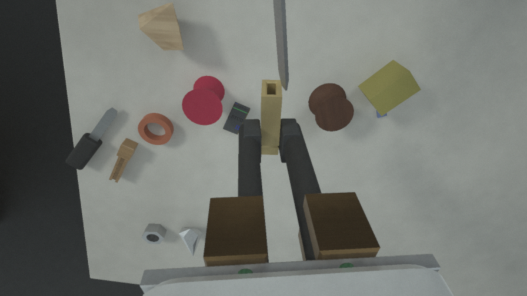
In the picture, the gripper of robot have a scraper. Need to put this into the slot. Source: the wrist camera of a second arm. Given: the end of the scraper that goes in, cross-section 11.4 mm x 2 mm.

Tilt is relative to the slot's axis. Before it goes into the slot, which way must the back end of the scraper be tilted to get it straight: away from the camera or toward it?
The back end must be tilted 4° away from the camera.
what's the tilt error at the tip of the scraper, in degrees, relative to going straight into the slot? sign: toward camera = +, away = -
-4°
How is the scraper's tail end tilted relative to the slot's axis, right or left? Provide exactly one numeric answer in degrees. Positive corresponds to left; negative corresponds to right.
7
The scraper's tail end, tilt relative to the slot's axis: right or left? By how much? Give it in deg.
left, 7°
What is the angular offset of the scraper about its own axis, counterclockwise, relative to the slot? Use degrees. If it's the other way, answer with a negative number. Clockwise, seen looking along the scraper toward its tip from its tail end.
19
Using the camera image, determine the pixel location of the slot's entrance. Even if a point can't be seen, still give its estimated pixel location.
[271, 87]
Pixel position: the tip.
[284, 87]
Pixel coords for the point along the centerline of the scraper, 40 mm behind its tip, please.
[279, 15]
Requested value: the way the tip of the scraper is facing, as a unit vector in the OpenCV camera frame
[0.11, 0.71, 0.69]
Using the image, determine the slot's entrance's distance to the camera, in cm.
15.9 cm
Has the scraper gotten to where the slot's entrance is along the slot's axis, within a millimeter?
yes
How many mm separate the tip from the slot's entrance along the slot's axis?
0 mm
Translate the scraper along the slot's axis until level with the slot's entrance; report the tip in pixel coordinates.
[284, 88]
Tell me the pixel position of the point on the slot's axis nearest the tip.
[271, 87]
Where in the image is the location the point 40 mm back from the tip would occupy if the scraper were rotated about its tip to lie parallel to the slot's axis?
[289, 13]
